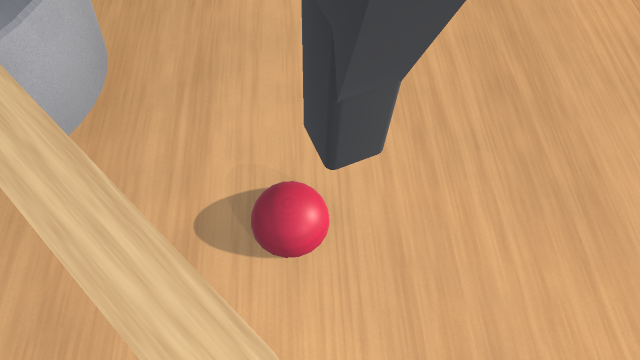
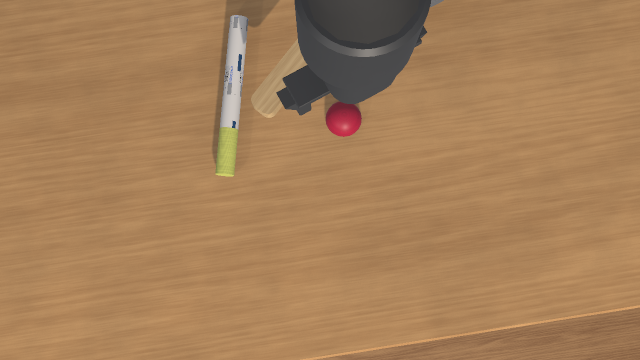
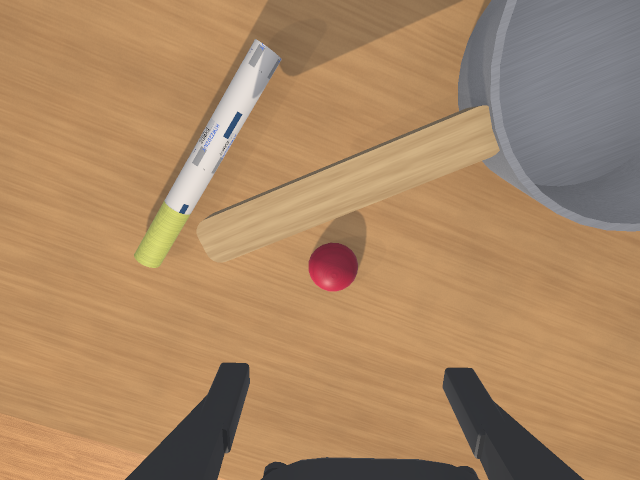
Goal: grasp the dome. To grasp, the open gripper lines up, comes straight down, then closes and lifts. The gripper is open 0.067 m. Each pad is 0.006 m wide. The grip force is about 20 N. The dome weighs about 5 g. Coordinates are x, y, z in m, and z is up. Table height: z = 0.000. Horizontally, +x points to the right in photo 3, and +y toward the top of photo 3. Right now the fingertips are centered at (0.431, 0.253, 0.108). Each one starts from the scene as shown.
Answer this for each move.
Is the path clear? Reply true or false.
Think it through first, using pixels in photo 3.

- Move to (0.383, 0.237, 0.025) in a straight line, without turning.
Path of the gripper's tip: (346, 375) to (254, 304)
Height above the table: 0.108 m to 0.025 m
Nothing is in the way.
Answer: true

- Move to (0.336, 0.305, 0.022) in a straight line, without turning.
Path of the gripper's tip: (346, 375) to (160, 187)
Height above the table: 0.108 m to 0.022 m
After 0.087 m, a finger hits the pan at (286, 233).
Answer: false

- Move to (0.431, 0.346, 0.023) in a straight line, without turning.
Path of the gripper's tip: (346, 375) to (338, 105)
Height above the table: 0.108 m to 0.023 m
After 0.079 m, a finger hits the pan at (437, 178).
Answer: false

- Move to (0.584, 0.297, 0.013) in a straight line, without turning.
Path of the gripper's tip: (346, 375) to (608, 199)
Height above the table: 0.108 m to 0.013 m
After 0.163 m, a finger hits the pan at (566, 217).
Answer: false
